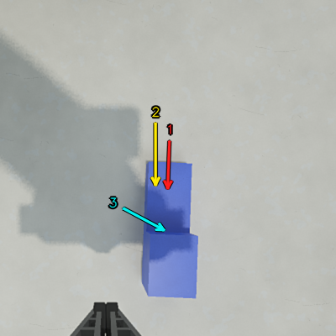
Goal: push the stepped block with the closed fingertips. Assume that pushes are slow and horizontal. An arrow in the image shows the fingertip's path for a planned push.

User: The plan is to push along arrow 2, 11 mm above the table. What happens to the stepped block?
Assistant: It slides along with almost no turn.
